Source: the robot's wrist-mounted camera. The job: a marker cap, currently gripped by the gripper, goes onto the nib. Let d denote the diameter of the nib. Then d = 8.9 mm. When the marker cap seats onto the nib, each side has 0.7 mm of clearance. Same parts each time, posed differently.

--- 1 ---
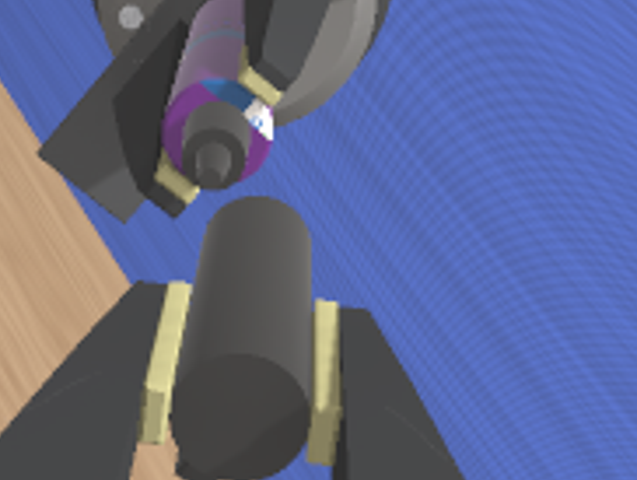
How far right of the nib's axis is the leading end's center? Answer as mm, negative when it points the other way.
6
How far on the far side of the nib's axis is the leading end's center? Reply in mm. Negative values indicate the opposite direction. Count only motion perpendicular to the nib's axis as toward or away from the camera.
6
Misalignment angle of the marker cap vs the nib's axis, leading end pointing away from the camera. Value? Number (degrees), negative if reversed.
-4
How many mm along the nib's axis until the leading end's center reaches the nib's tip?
Unclear from nearly end-on: probably 0 to 14 mm. A look from the side would help.

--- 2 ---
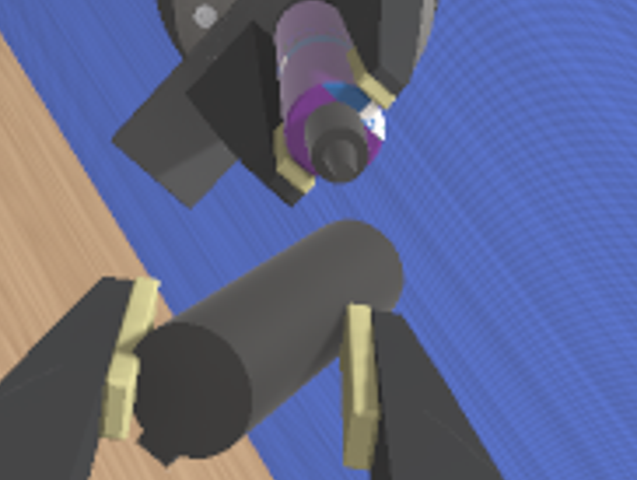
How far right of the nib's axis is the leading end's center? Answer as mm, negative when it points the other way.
-2
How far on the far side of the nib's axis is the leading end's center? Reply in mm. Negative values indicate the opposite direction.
4
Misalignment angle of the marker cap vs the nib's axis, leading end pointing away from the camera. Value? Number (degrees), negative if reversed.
8
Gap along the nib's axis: 27 mm

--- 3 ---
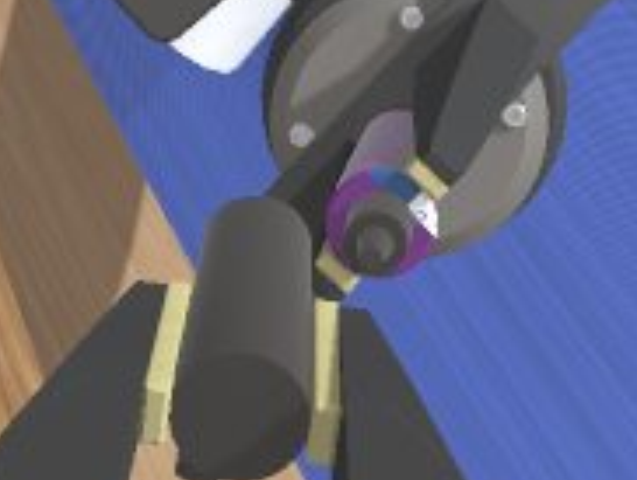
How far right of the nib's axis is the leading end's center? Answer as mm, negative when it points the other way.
-13
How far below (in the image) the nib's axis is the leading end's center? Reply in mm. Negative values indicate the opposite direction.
-2
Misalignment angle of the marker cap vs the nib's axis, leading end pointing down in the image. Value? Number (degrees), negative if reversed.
-10
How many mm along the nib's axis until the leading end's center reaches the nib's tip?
Unclear from nearly end-on: probably 0 to 12 mm. A look from the side would help.

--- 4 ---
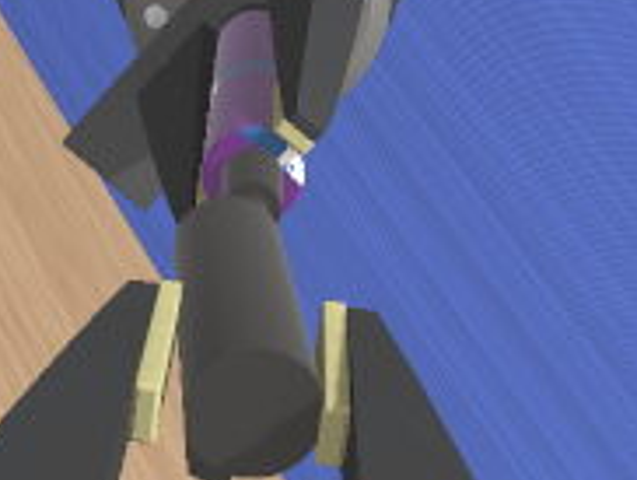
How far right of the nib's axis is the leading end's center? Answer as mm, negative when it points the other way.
-3
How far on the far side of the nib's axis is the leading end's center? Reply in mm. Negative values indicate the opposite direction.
-6
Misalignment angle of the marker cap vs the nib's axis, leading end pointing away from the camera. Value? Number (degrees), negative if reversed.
1
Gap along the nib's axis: 20 mm

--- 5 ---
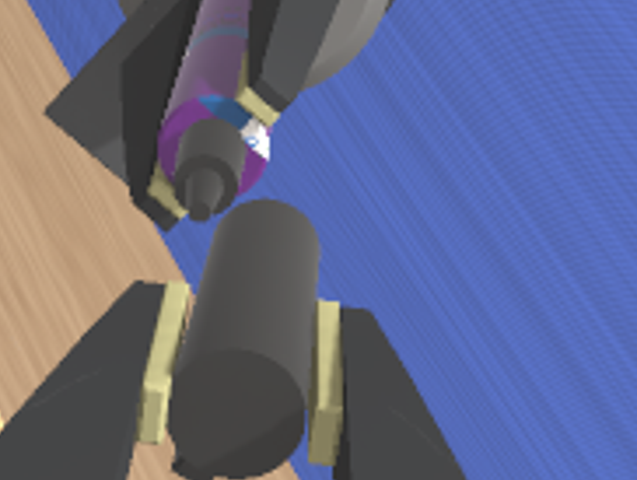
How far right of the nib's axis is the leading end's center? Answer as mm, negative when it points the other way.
8
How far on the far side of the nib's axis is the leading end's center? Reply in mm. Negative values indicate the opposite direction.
2
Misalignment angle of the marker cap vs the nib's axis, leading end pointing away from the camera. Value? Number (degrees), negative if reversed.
1
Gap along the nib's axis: 2 mm

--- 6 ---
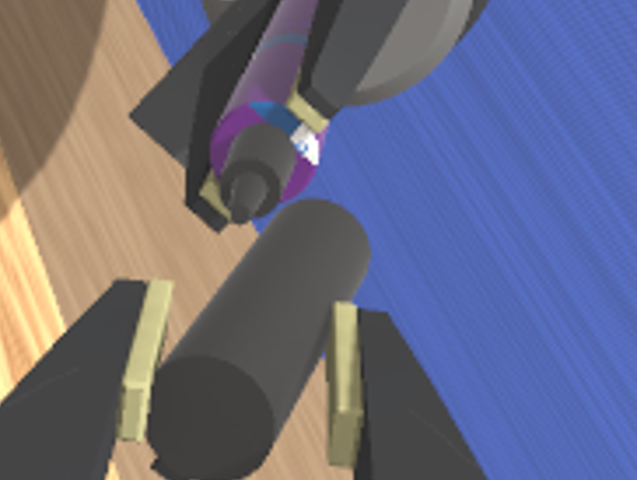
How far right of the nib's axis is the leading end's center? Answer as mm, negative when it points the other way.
10
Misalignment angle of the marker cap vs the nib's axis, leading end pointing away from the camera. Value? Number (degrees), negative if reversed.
-3
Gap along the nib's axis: 6 mm

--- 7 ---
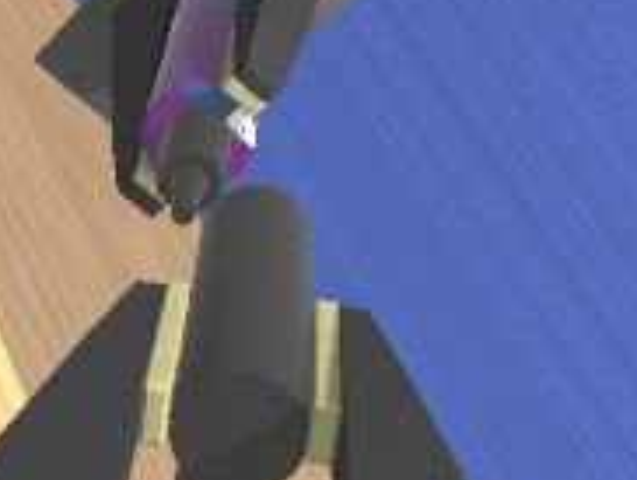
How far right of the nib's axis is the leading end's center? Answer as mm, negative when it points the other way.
9
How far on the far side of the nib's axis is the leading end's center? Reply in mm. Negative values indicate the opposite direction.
1
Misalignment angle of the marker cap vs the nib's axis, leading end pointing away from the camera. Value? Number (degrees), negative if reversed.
1
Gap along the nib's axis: 0 mm

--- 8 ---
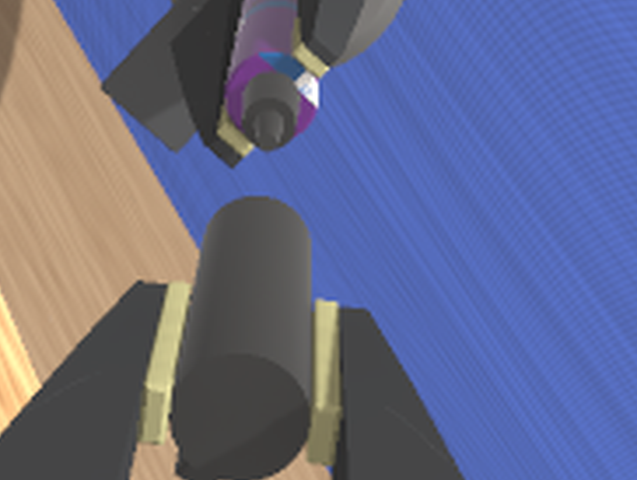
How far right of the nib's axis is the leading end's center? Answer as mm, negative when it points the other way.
0
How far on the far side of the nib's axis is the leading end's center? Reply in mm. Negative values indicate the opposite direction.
0
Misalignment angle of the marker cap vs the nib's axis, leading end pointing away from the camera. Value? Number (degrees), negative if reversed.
0
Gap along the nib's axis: 41 mm
